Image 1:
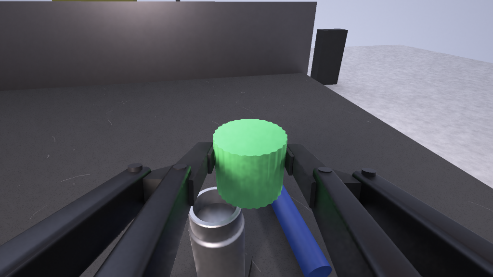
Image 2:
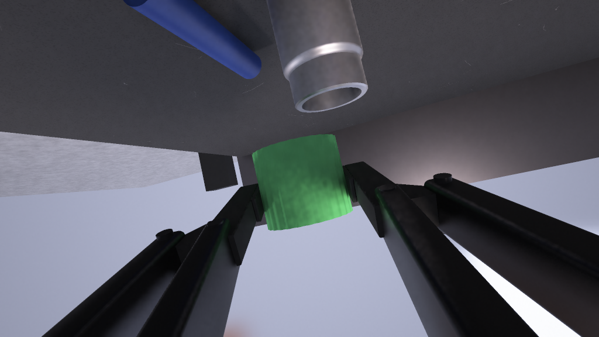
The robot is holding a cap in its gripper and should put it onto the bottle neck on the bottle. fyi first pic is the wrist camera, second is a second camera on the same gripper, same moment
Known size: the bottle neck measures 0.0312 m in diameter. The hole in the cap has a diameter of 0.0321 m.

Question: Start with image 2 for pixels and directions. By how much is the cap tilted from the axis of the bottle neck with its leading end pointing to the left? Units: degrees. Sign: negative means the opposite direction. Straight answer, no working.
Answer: 0
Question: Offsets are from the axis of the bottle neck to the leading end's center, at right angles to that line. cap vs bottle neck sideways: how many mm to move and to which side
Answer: 20 mm, right
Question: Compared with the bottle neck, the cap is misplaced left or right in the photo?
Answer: Left
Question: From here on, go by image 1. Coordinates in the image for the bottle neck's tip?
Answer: (215, 204)
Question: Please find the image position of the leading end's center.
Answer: (249, 184)
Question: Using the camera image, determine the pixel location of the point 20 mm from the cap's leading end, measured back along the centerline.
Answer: (249, 154)
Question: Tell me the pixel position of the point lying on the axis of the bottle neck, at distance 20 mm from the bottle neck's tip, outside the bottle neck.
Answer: (212, 178)
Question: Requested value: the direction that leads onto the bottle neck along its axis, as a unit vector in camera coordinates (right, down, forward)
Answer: [0.00, 0.86, 0.51]
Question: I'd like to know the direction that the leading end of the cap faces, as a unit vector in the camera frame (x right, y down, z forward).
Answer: [0.00, 0.86, 0.51]
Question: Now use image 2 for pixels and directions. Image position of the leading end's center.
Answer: (293, 146)
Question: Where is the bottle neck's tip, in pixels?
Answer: (331, 100)
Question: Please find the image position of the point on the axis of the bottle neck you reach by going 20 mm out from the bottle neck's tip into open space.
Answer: (342, 145)
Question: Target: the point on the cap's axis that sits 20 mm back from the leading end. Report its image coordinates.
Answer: (304, 192)
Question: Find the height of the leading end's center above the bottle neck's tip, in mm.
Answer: 15
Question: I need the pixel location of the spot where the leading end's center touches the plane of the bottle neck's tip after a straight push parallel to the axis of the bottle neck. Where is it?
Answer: (285, 111)
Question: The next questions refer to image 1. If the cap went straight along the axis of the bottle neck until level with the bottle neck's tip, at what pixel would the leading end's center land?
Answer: (249, 204)
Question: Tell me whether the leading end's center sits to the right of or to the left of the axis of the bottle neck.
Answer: Right
